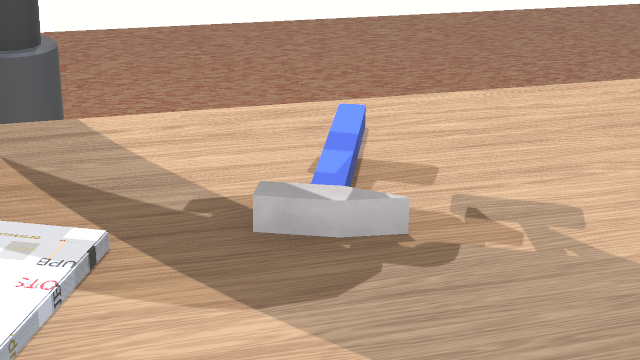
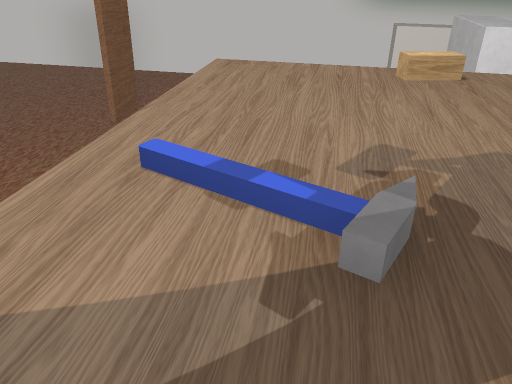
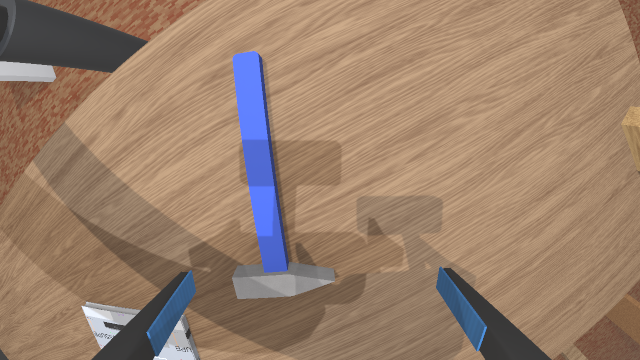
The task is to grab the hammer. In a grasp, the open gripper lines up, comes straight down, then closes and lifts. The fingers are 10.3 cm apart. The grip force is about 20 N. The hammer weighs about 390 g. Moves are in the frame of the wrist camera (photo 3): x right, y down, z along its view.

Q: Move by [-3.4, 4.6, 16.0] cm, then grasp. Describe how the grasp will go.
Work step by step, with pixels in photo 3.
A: Open fingertips: [229, 272] and [337, 272]
Their height above the table: 1.2 cm
Way in: clear.
The fingers overlap it by 1.2 cm from their tips.
Width at the pads: 9.5 cm
Once gripped, the pads press on it head-on.
Weight: about 390 g
Center of mass: [273, 268], 0.9 cm horizontally from the middle of where it's gripped
The pads can hold that.
Answer: It's held firmly, and lifts cleanly.

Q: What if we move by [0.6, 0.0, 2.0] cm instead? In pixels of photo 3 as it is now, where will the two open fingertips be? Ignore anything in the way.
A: [222, 269] and [434, 264]

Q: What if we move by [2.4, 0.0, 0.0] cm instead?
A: [248, 285] and [485, 272]
